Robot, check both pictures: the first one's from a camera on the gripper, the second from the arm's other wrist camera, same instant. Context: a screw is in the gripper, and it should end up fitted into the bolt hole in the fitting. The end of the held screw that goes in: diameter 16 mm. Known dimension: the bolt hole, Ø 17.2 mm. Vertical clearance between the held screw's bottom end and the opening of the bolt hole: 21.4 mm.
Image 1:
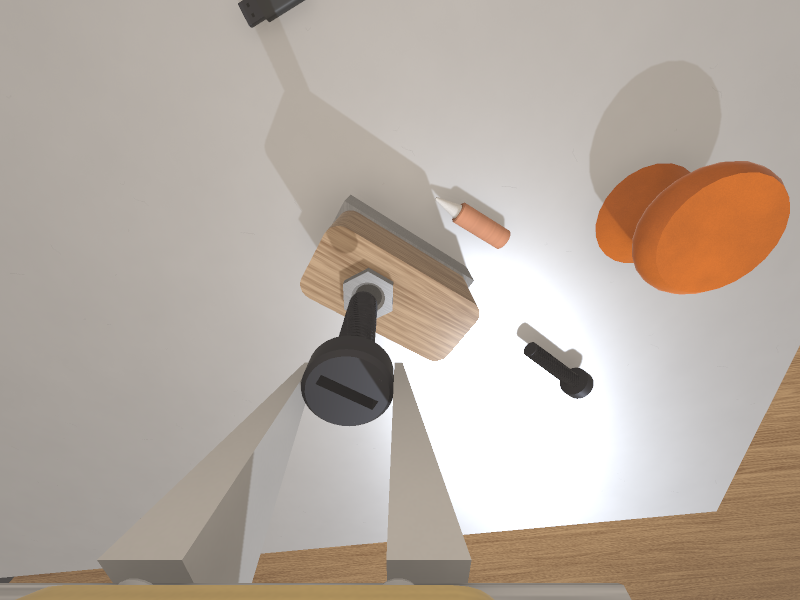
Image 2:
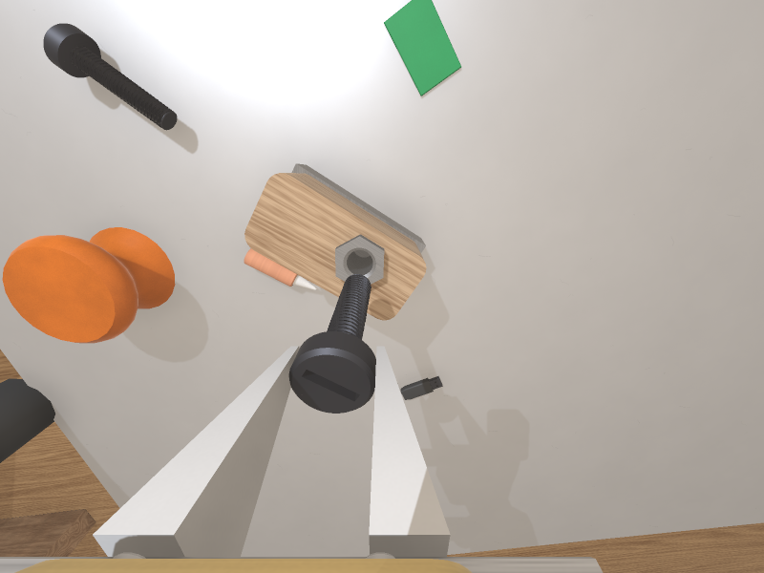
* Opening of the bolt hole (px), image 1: (368, 297)
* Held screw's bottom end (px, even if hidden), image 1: (363, 304)
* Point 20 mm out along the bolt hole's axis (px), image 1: (364, 313)
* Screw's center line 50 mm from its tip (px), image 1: (355, 349)
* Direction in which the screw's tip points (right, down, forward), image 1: [-0.04, -0.36, 0.93]
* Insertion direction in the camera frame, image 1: [0.00, -0.45, 0.89]
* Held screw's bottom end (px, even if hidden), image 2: (357, 285)
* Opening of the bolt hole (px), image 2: (359, 263)
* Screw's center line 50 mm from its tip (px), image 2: (344, 337)
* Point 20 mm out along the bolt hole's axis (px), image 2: (357, 273)
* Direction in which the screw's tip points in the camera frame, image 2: [0.04, -0.45, 0.89]
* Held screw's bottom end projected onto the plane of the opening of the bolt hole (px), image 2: (360, 273)
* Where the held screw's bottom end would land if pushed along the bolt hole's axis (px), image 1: (367, 288)
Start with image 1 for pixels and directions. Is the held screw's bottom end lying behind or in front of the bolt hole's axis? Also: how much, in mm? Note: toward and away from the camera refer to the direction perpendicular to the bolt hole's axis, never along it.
In front, 6 mm
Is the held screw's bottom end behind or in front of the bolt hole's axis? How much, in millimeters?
In front, 6 mm
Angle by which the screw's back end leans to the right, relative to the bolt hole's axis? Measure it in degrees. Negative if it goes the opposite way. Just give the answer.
1.2
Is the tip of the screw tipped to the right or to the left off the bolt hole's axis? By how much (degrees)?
Left, 1.2°
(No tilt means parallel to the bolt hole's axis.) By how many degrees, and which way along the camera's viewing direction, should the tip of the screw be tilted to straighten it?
6.0° toward the camera
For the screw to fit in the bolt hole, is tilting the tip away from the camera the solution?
No
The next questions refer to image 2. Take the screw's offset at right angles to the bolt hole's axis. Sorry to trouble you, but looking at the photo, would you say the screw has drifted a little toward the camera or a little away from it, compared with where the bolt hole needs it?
away
